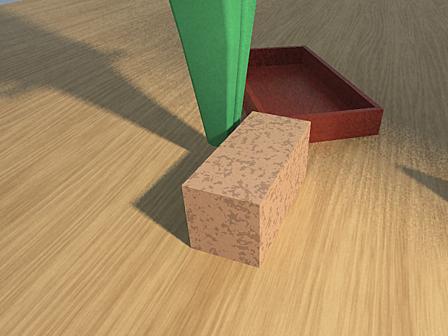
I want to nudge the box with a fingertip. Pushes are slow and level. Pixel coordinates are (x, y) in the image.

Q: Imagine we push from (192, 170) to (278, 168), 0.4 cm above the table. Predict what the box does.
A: It slides, and turns clockwise by about 35° (seen from above).
